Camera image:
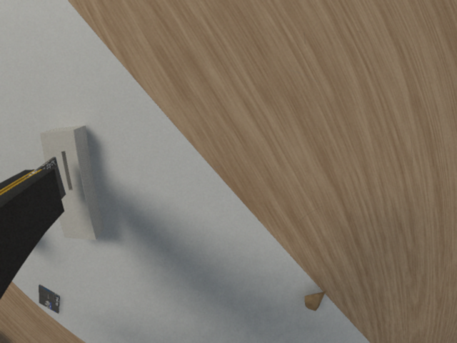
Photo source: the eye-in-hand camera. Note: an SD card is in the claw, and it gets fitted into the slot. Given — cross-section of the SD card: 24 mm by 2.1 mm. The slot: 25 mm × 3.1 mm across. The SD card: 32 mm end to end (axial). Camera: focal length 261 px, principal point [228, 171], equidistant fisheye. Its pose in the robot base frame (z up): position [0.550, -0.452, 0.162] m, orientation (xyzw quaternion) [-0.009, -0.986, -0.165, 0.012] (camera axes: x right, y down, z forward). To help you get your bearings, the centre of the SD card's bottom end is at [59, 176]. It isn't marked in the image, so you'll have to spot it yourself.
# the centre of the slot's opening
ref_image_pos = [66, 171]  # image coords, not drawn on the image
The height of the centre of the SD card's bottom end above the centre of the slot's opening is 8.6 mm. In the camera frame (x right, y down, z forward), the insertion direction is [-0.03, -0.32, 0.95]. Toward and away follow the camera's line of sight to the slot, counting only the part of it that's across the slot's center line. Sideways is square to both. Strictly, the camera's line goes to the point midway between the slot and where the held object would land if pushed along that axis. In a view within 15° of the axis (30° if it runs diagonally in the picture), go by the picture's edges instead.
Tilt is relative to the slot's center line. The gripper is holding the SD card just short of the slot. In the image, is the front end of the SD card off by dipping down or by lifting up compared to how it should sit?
up
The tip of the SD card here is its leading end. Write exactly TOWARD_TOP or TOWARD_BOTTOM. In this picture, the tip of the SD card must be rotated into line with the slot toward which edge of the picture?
TOWARD_BOTTOM
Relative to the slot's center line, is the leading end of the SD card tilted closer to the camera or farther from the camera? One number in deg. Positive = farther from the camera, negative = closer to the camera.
-3
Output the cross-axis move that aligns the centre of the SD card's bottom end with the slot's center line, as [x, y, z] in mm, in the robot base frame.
[0.0, 0.0, 0.0]
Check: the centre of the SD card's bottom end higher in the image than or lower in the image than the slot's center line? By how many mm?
0.0 mm
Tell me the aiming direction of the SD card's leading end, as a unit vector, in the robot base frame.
[-0.01, -0.10, -0.99]
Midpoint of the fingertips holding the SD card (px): [43, 190]
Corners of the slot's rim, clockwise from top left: [61, 151], [65, 151], [72, 190], [69, 190]
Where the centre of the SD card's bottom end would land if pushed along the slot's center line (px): [66, 171]
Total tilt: 6°
